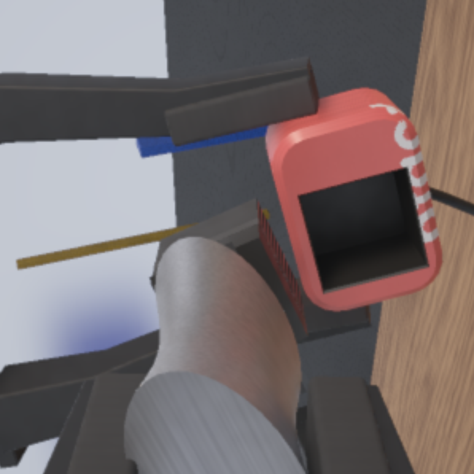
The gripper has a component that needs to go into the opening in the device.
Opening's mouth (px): (364, 231)
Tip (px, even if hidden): (230, 261)
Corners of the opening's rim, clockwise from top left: (300, 196), (406, 169), (427, 265), (324, 291)
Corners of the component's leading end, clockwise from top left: (164, 239), (254, 199), (295, 283), (207, 320)
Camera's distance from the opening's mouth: 17.9 cm
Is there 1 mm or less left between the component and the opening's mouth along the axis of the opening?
Yes
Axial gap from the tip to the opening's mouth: 0.5 mm
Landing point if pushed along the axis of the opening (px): (230, 260)
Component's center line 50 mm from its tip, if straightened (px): (237, 388)
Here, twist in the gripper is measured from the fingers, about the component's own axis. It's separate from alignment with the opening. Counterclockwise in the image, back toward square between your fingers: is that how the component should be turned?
No
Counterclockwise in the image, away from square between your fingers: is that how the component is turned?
Yes
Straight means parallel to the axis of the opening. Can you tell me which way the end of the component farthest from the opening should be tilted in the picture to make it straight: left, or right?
Right
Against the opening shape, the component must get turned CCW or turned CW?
CW
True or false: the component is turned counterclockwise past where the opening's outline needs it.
True
